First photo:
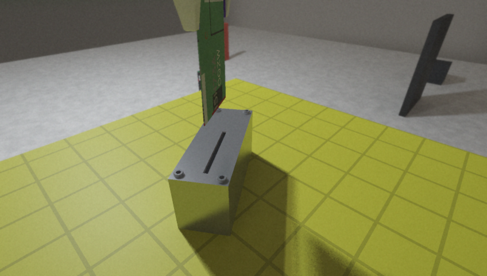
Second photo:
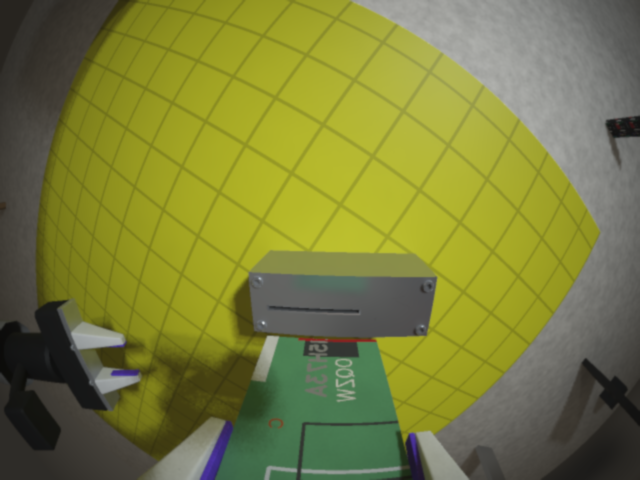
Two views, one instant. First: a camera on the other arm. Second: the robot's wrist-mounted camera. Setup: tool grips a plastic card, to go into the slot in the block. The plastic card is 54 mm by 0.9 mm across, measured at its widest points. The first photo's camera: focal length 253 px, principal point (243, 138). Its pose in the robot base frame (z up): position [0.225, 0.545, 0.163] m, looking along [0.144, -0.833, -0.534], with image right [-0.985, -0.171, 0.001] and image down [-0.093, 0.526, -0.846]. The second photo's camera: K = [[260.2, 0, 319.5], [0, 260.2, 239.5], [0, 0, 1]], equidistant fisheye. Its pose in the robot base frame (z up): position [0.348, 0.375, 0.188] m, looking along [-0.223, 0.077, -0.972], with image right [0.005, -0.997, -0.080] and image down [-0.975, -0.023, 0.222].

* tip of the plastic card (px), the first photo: (216, 110)
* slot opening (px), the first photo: (216, 149)
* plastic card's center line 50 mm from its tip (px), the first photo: (212, 38)
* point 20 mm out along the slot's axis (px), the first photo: (214, 127)
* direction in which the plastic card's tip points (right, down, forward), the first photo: [-0.01, 0.87, 0.49]
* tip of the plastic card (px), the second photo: (321, 339)
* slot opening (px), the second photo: (312, 310)
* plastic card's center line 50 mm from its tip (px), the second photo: (318, 419)
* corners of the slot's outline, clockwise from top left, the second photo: (267, 306), (359, 310), (359, 314), (267, 309)
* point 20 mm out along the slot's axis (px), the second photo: (308, 328)
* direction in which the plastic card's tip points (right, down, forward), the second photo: [0.03, -0.22, 0.97]
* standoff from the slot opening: 30.5 mm
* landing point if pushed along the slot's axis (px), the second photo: (325, 310)
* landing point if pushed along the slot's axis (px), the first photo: (218, 144)

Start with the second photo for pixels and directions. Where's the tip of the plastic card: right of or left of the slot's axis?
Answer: right

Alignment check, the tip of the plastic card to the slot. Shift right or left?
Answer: left

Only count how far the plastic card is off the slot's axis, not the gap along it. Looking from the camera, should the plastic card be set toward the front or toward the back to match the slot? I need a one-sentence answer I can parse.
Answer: It should be set toward the back.

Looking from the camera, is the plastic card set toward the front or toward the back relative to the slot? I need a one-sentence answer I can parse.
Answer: It is set toward the front.

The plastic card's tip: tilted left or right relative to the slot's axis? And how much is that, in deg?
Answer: left, 3°

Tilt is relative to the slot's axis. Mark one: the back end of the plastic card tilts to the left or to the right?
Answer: right

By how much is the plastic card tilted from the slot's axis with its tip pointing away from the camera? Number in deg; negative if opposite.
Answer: 0

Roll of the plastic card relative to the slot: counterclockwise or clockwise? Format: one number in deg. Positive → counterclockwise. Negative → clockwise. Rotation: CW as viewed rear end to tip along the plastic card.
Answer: -1

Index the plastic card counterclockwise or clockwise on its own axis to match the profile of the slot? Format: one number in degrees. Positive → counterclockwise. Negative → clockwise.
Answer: 1

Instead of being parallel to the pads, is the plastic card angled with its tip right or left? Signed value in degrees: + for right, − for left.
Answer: -2

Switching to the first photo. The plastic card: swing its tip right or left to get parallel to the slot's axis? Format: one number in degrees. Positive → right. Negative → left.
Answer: 1
